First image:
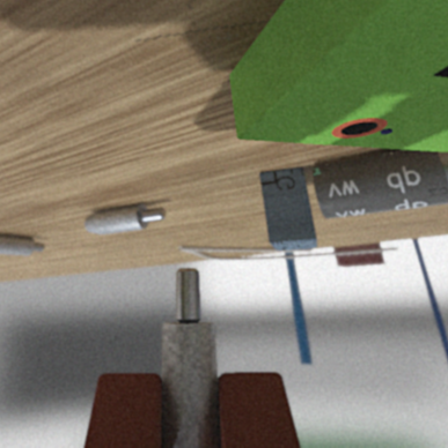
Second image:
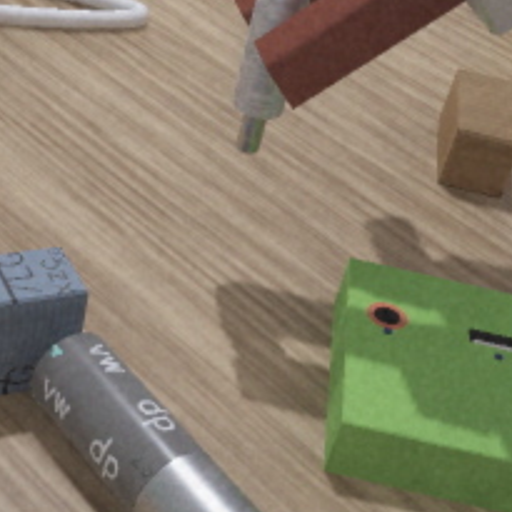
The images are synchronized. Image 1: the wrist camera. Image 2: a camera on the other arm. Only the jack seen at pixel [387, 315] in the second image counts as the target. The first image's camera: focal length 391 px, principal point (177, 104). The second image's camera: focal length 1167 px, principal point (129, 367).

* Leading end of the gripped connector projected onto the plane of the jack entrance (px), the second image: (228, 223)
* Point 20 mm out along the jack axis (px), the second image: (415, 242)
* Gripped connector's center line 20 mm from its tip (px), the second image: (267, 69)
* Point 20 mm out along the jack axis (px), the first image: (390, 244)
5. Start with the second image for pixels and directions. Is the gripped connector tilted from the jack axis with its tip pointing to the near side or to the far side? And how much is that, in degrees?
2.0° to the near side
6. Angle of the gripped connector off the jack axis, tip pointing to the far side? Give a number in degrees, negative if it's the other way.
-2.0
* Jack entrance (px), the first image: (358, 128)
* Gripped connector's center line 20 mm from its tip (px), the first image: (189, 373)
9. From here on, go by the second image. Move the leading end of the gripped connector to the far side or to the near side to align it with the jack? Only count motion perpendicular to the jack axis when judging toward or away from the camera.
Near side
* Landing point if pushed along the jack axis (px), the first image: (183, 182)
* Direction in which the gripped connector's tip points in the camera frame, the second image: [-0.16, 0.76, 0.63]
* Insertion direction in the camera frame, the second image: [-0.15, 0.74, 0.65]
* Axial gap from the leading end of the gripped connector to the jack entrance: 20.0 mm
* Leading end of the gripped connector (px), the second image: (246, 150)
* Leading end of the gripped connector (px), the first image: (187, 268)
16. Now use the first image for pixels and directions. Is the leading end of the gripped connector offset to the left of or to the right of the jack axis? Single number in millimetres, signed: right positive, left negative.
-37.6
